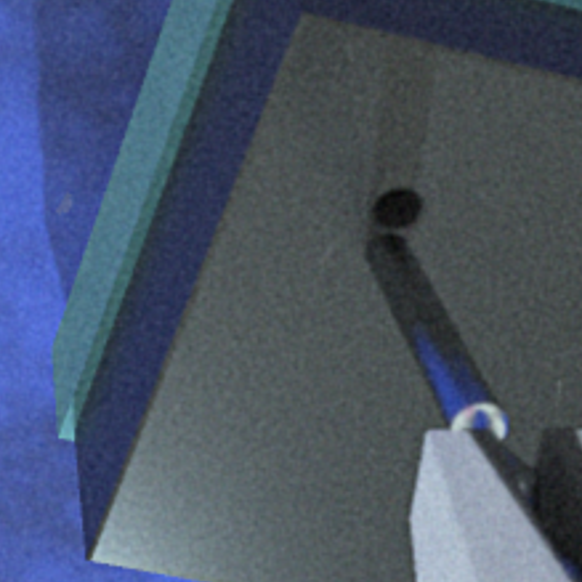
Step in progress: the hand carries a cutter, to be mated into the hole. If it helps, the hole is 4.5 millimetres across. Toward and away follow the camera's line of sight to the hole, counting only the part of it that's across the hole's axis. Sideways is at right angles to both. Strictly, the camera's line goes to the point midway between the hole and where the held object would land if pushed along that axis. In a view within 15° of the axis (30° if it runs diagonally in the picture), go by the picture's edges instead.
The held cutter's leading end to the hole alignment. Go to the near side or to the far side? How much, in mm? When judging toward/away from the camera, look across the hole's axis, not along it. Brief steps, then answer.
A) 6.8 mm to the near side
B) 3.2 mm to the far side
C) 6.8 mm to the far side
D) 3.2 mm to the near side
Leading end at (386, 250), hole at (398, 212)
Gap along the axis ≈ 0.3 mm
Pushed straight in, it lands at (385, 248)
Its miss has a component of 28.4 px to the far side
Scale that way ≈ 8.76 px/mm
Offset = 28.4 / 8.76 = 3.2 mm
Final answer: D
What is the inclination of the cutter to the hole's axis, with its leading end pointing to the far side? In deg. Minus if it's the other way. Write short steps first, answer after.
If it were straight, the cutter would be seen about 36° from end-on
It's seen about 32° from end-on
Its tail end leans 36 - 32 = 4° to the near side, so its leading end points to the far side
Final answer: 4
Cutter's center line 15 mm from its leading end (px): (431, 335)
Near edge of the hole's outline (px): (390, 193)
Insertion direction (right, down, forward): [0.00, -0.46, 0.89]
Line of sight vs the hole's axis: 35°
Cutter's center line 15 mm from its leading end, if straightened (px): (432, 346)
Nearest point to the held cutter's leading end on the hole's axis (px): (399, 213)
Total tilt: 4°
